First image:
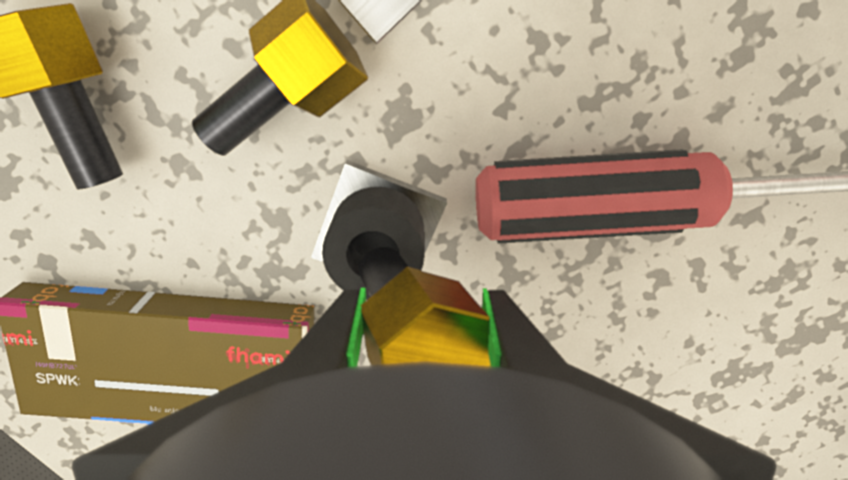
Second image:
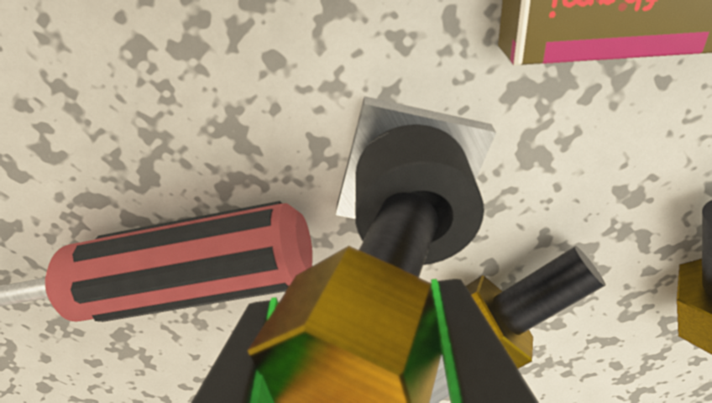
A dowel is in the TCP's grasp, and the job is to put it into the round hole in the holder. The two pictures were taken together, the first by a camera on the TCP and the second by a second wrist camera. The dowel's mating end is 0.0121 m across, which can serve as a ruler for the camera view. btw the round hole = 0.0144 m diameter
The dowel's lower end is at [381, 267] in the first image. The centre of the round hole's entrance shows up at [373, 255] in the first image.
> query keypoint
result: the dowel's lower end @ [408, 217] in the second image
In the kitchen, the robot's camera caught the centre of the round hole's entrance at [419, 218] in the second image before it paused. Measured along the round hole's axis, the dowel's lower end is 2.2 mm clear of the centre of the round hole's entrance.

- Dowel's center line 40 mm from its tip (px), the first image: [434, 353]
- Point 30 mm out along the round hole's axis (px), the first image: [361, 313]
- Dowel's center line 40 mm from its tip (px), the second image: [338, 379]
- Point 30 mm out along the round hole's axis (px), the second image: [439, 329]
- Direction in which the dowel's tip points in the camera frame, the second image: [0.33, -0.55, 0.76]
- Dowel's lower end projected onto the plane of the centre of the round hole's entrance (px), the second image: [407, 210]
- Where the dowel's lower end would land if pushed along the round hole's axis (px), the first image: [381, 264]
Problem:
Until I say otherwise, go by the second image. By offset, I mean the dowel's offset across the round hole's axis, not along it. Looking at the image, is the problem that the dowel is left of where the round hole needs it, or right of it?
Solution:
It's left of it.
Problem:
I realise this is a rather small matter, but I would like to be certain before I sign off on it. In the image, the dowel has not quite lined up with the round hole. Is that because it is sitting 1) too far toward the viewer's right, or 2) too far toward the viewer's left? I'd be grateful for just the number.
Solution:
2
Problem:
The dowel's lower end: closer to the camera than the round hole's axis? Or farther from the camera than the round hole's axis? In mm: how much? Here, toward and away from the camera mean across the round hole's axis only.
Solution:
Closer, 2.5 mm
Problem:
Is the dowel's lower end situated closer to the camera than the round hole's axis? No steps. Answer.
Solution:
Yes
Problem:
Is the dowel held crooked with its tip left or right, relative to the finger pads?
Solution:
Right
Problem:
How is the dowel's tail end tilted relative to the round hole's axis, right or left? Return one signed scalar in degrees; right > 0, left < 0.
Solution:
-19
